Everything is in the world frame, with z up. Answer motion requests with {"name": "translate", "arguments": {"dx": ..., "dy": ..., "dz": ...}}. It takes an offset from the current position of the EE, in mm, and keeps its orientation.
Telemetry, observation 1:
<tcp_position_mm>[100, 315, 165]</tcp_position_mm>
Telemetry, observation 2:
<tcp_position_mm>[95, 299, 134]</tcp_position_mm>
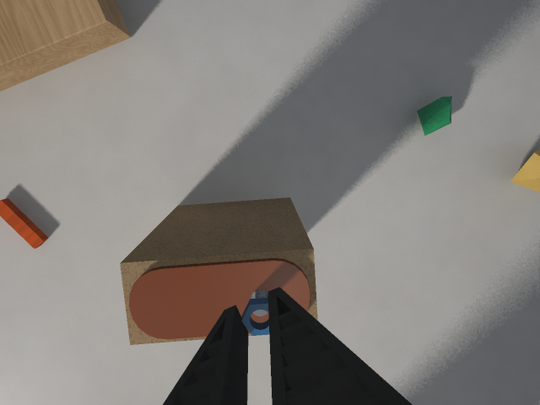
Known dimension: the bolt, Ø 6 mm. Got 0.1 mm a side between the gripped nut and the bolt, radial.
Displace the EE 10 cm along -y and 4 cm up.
{"name": "translate", "arguments": {"dx": 0, "dy": -100, "dz": 40}}
